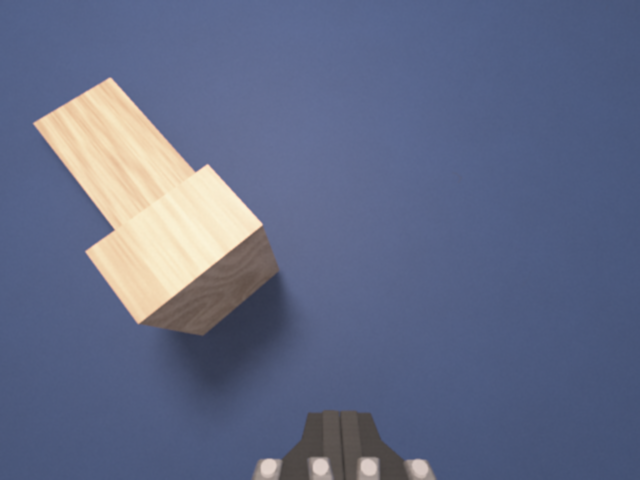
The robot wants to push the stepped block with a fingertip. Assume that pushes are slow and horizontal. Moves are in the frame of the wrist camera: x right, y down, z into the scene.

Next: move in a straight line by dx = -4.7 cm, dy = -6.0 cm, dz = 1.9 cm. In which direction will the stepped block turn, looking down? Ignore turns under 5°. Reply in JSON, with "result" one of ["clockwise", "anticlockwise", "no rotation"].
{"result": "no rotation"}

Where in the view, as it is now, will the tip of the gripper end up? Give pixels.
(223, 255)
